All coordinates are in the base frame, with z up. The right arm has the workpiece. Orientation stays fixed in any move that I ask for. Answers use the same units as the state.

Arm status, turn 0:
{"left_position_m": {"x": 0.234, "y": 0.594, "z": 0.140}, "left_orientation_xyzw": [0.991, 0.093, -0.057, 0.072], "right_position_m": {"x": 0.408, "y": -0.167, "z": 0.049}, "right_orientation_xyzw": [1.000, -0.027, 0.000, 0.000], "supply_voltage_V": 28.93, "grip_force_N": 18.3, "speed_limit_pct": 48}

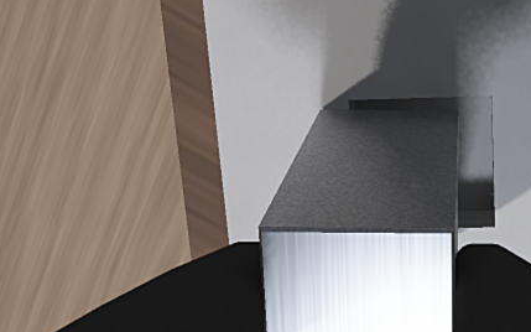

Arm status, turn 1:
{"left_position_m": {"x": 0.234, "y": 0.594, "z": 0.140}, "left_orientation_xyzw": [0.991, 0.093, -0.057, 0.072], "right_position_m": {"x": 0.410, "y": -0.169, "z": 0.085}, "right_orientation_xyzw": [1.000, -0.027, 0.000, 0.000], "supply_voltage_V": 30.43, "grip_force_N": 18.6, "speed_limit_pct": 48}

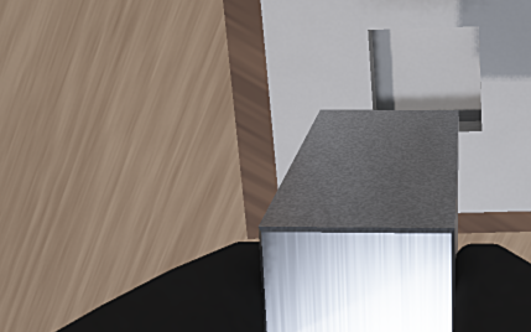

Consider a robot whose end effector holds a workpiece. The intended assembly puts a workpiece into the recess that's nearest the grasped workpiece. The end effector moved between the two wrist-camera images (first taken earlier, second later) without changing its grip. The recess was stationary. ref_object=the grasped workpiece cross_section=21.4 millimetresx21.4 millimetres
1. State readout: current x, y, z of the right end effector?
{"x": 0.410, "y": -0.169, "z": 0.085}
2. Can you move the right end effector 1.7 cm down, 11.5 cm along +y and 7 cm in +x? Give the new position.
{"x": 0.480, "y": -0.054, "z": 0.068}
